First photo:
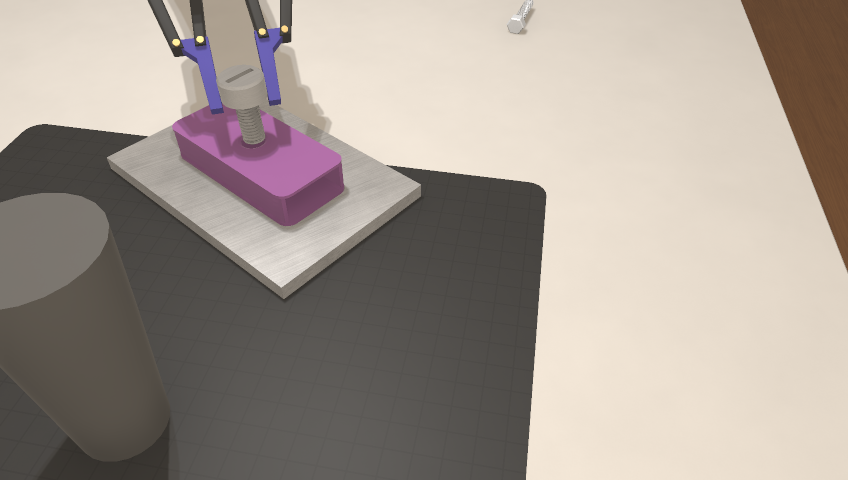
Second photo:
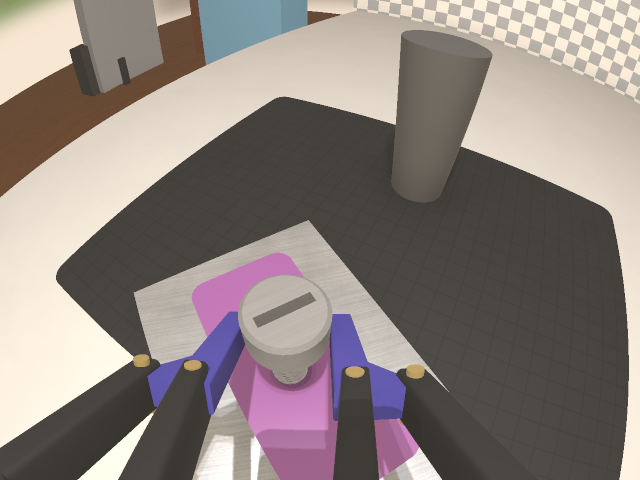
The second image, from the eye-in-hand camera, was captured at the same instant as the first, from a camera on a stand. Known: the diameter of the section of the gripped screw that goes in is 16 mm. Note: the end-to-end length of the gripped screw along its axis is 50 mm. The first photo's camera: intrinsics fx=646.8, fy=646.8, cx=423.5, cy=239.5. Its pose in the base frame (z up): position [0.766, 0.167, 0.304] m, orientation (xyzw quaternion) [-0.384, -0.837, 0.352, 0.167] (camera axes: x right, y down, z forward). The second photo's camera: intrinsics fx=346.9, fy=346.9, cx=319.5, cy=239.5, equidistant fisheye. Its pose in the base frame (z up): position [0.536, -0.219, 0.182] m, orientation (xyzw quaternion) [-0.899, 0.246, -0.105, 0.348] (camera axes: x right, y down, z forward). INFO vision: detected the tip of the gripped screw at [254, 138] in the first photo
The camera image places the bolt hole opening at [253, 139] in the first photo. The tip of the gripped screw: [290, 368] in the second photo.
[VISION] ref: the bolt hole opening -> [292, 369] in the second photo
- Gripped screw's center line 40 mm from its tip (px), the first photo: [242, 88]
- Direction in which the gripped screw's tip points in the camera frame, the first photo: [0.01, 0.71, 0.71]
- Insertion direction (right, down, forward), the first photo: [-0.01, 0.72, 0.70]
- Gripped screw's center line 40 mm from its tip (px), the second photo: [286, 324]
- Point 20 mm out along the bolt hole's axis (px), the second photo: [290, 351]
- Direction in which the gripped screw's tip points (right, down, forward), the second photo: [-0.04, 0.68, 0.73]
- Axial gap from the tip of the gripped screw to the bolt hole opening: 1.3 mm
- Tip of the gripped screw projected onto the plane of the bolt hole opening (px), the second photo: [290, 369]
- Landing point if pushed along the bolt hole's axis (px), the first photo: [254, 139]
